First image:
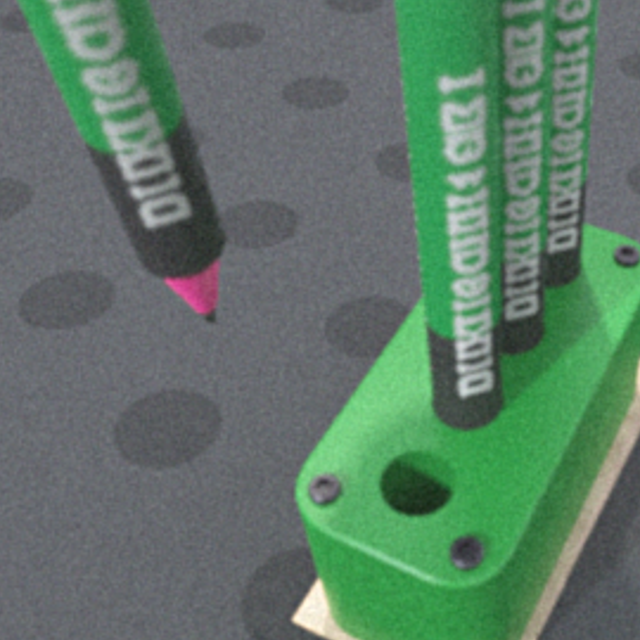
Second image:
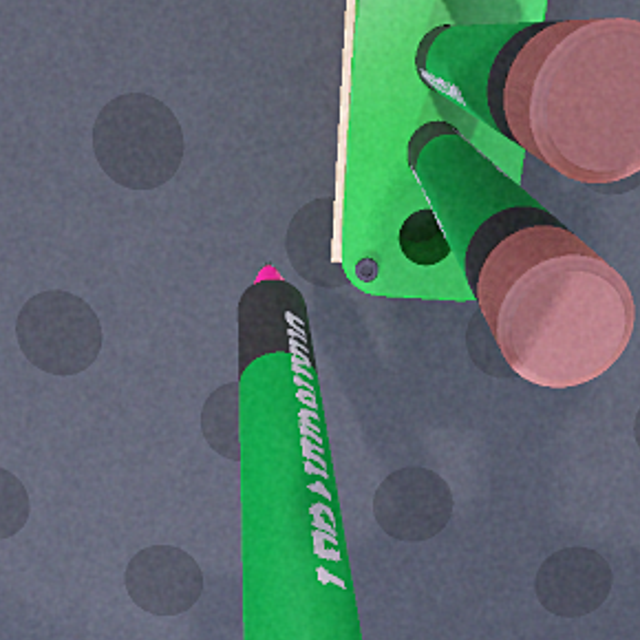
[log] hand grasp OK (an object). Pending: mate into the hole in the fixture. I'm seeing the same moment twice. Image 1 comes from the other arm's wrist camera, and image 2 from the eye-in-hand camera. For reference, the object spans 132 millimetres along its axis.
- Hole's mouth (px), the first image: [417, 482]
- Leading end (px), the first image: [212, 320]
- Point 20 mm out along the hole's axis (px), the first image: [407, 401]
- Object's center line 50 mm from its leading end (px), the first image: [113, 69]
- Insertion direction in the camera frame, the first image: [0.03, 0.71, 0.71]
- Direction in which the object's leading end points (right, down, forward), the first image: [-0.01, 0.57, 0.82]
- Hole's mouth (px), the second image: [426, 237]
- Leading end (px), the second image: [267, 264]
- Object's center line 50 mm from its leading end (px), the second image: [281, 412]
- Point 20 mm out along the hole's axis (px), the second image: [436, 261]
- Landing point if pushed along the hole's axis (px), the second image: [276, 236]
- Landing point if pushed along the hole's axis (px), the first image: [243, 418]
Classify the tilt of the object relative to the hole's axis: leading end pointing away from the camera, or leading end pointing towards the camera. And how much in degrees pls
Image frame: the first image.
Away, 11°
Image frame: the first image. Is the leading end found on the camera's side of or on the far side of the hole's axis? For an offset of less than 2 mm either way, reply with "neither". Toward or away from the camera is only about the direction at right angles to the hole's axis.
Far side
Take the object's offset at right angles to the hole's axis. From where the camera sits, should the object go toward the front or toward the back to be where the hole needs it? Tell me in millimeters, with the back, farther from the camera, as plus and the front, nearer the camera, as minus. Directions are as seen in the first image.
-19 mm
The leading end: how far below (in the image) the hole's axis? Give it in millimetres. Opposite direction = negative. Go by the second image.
0
